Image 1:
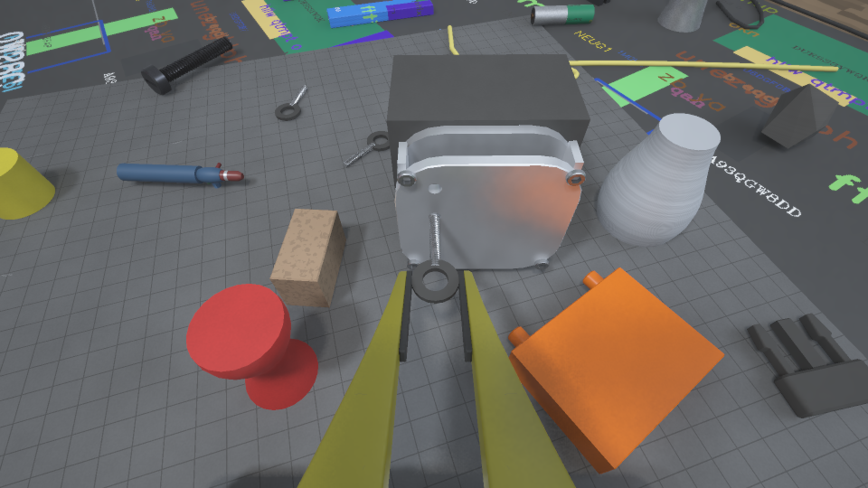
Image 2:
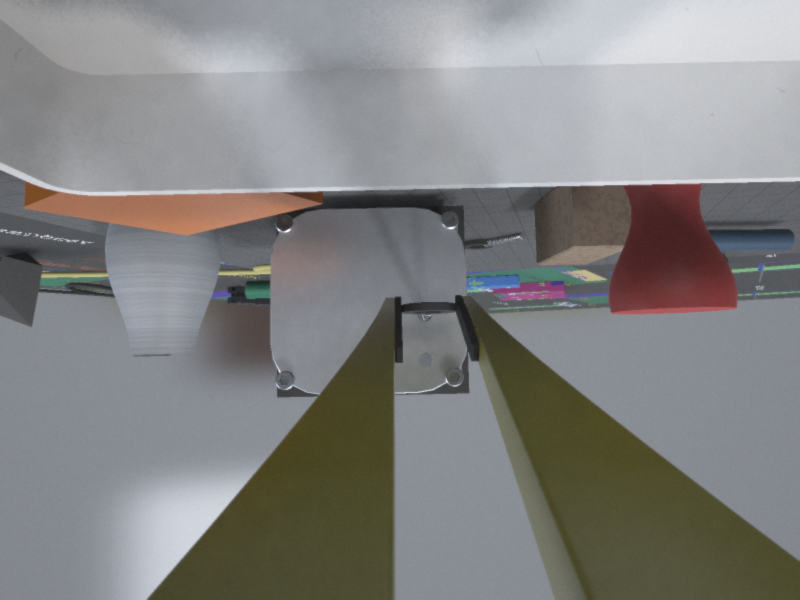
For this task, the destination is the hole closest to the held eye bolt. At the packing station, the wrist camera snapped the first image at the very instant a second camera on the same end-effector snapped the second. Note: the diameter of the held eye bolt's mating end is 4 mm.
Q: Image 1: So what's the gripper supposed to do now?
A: It's lined up and straight, so push it straight in.

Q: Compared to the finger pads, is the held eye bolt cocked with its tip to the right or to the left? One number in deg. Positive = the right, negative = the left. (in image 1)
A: 0
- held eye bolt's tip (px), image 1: (434, 217)
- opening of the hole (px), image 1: (434, 217)
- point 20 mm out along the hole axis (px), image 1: (435, 258)
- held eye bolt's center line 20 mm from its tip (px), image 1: (435, 259)
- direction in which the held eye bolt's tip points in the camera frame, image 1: [-0.01, -0.82, 0.58]
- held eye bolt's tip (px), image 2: (425, 315)
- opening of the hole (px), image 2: (424, 314)
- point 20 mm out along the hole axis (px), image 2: (427, 310)
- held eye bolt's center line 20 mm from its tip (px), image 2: (427, 310)
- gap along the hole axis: 0 mm
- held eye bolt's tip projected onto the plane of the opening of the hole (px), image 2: (425, 315)
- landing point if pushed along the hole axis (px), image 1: (434, 216)
